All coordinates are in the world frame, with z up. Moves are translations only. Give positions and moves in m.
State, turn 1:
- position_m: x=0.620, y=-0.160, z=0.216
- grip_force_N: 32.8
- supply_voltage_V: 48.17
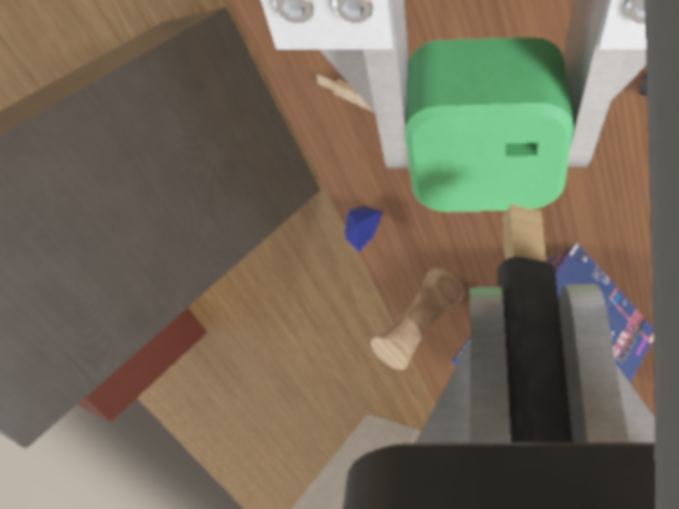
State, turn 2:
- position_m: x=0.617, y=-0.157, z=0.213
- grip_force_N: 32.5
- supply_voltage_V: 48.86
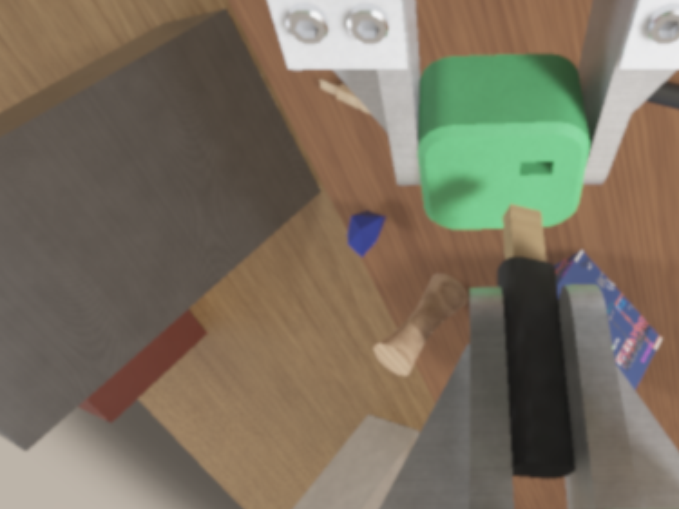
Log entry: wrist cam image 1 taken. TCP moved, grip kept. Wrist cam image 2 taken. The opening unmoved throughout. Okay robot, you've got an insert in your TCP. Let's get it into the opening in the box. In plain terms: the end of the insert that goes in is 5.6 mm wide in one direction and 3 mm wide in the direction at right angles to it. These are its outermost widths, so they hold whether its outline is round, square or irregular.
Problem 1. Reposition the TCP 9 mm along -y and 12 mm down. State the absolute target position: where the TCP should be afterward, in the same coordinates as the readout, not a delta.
x=0.617, y=-0.166, z=0.201

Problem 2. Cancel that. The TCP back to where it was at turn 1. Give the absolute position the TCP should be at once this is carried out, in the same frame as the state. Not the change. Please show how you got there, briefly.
Now at x=0.617, y=-0.157, z=0.213
Move by x=0.003, y=-0.003, z=0.003
x: 0.617 + 0.003 = 0.620
y: -0.157 - 0.003 = -0.160
z: 0.213 + 0.003 = 0.216
Answer: x=0.620, y=-0.160, z=0.216
